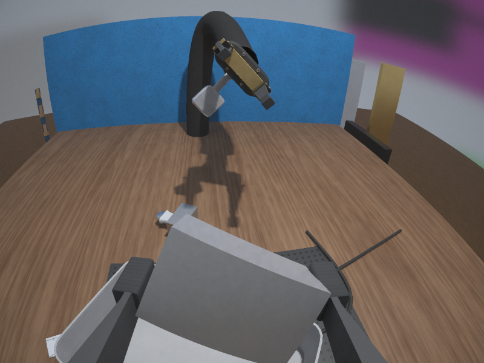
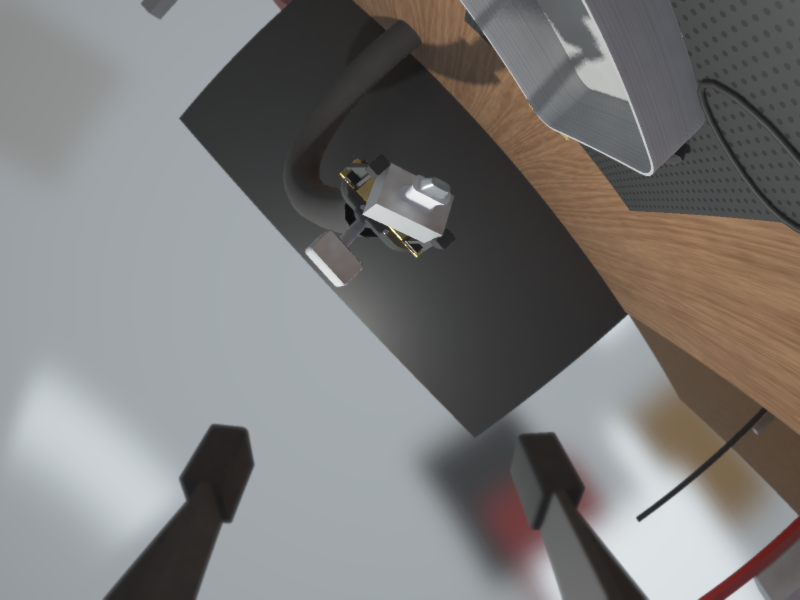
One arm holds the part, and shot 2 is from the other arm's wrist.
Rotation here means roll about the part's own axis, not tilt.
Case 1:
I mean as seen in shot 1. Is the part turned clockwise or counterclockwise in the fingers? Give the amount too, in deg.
24° clockwise
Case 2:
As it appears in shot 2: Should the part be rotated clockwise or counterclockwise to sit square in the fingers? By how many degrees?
24° clockwise
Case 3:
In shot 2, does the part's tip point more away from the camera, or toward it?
Toward
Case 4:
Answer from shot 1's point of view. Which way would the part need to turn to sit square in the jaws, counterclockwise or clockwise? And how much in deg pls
24° counterclockwise
